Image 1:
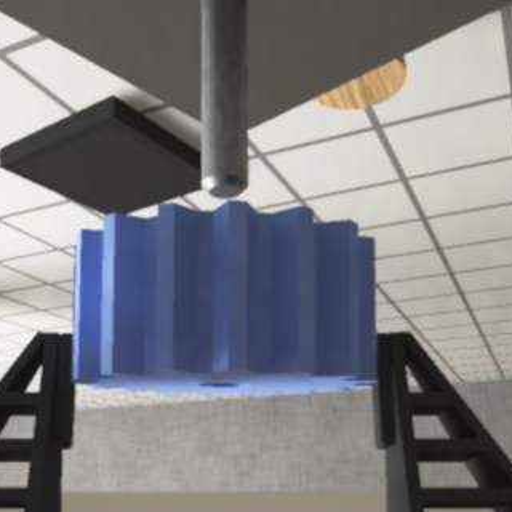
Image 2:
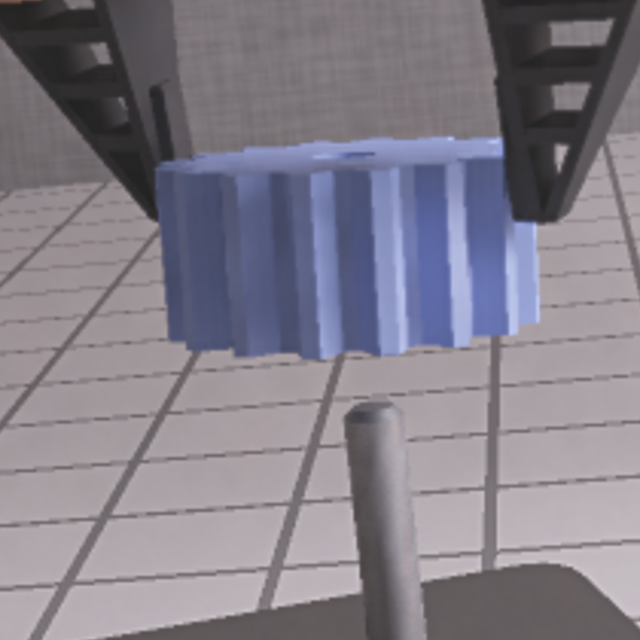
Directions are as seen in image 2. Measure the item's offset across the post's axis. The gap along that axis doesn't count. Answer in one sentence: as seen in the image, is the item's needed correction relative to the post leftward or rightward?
Its needed correction is rightward.
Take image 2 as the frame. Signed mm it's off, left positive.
1.3 mm
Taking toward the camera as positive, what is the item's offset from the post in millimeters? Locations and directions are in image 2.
2.3 mm
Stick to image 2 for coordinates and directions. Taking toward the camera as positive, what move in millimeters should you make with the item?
-2.3 mm
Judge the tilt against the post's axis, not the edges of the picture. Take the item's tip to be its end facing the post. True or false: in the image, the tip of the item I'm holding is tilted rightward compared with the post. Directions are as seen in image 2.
False
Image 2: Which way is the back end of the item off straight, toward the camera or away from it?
Away from the camera, by 4°.
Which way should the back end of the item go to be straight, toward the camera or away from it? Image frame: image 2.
Toward the camera, by 4°.
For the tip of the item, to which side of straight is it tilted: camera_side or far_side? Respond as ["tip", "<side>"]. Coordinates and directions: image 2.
["tip", "camera_side"]
